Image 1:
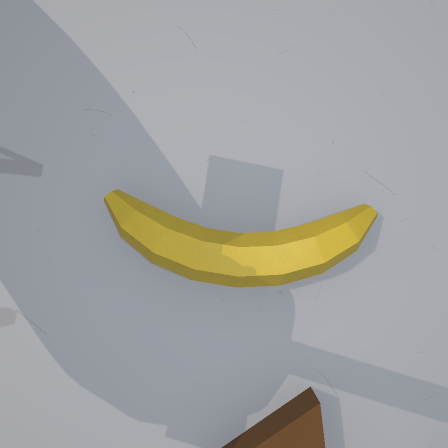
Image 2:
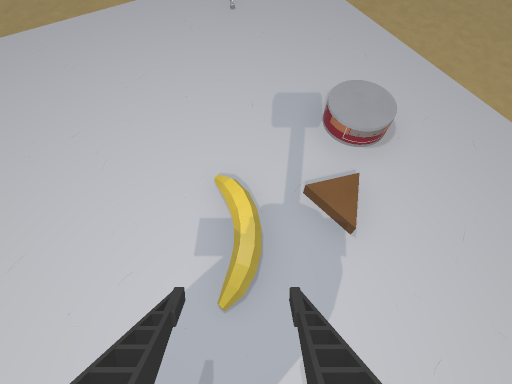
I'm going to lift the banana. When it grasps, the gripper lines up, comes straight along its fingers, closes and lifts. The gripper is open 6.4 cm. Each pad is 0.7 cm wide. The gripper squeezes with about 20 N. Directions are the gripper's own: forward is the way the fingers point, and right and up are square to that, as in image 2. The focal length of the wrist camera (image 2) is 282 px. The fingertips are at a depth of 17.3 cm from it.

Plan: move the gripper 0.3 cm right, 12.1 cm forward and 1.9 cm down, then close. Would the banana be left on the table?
No.

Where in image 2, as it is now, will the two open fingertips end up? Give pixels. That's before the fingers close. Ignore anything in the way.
(216, 238) and (277, 238)

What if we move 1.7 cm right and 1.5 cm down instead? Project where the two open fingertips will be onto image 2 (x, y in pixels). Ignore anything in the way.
(213, 314) and (315, 314)

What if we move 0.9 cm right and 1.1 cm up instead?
(198, 277) and (304, 277)
